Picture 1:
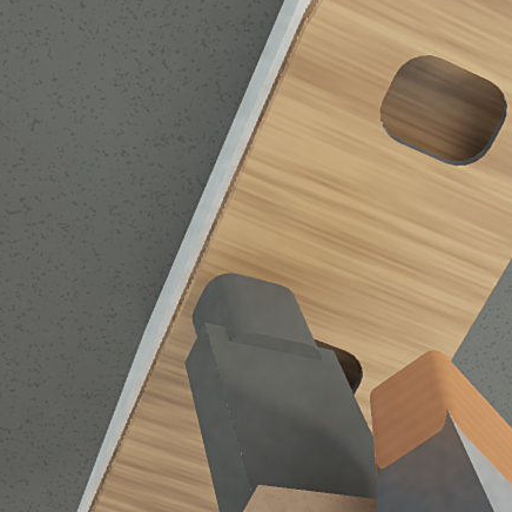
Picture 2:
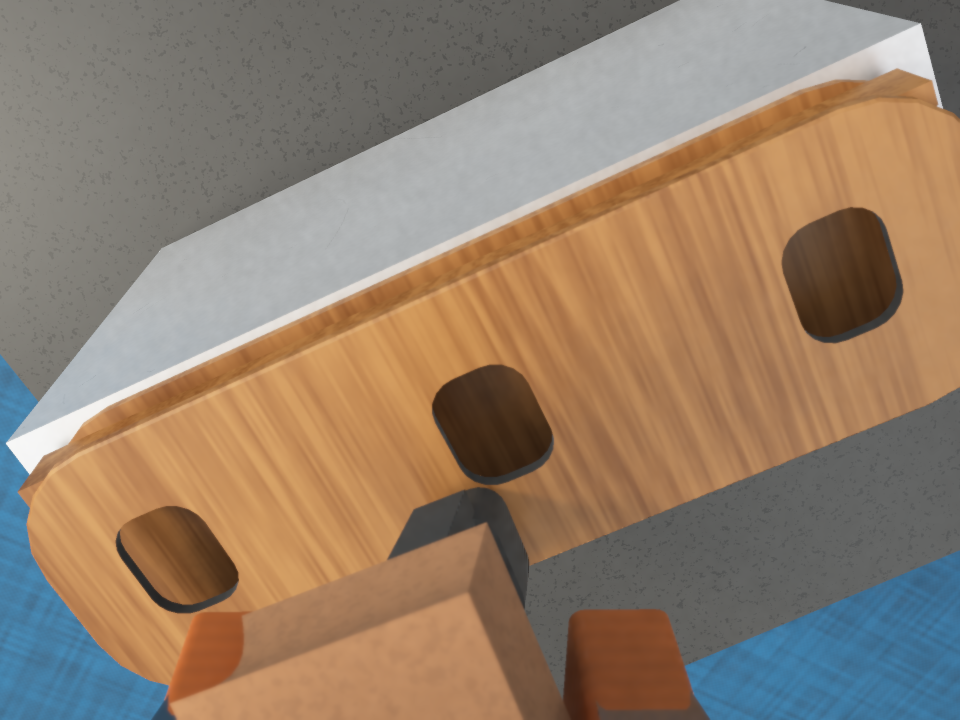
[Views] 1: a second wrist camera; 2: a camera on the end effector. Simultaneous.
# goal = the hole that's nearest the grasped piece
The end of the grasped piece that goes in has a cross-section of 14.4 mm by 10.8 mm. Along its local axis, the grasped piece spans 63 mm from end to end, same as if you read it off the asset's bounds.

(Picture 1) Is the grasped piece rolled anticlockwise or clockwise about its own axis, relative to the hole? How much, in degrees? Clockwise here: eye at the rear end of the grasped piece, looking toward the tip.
clockwise, 2°
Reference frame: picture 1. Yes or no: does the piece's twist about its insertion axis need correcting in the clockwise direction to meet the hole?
No
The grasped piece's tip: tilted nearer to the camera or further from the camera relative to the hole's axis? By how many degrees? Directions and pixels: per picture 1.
nearer, 6°
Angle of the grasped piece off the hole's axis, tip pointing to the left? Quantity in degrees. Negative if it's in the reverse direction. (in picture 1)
17
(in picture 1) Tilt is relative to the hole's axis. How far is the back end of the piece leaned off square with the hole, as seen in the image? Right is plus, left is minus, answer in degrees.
17°
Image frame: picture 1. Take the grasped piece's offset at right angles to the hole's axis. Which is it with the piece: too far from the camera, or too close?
Too close to the camera, 12.1 mm.
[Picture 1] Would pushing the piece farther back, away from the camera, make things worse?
No
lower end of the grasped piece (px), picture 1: (244, 307)
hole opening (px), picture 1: (307, 375)
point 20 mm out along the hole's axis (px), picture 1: (303, 459)
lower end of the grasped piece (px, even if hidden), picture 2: (479, 542)
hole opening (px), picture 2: (493, 426)
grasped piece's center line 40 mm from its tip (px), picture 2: (440, 682)
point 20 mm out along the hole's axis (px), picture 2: (503, 514)
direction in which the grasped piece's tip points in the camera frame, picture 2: [0.09, -0.14, 0.99]
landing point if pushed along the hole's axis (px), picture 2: (478, 532)
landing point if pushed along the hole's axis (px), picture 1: (245, 299)
